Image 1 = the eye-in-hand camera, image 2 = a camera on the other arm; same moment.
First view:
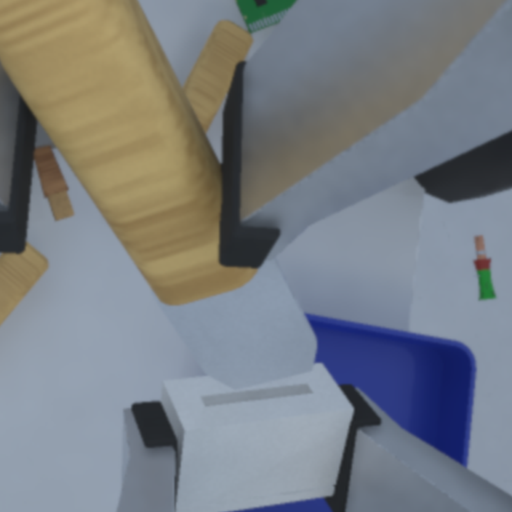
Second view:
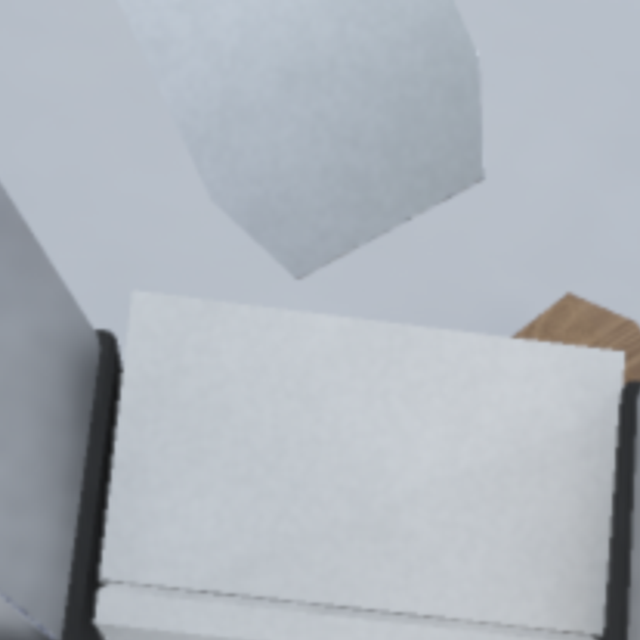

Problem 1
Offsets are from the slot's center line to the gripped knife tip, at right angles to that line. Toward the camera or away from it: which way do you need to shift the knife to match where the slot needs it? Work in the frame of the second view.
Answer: Away
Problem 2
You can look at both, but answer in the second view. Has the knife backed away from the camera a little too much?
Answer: No
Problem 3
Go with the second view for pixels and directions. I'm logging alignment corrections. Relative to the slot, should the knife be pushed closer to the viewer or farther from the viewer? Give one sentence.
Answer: It should be pushed farther from the viewer.
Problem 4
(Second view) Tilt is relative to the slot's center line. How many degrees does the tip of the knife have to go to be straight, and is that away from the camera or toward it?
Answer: 10°, toward the camera
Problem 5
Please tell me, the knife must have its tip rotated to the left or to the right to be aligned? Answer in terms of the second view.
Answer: To the left.
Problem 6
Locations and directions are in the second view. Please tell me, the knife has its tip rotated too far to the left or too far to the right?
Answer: Too far to the right.
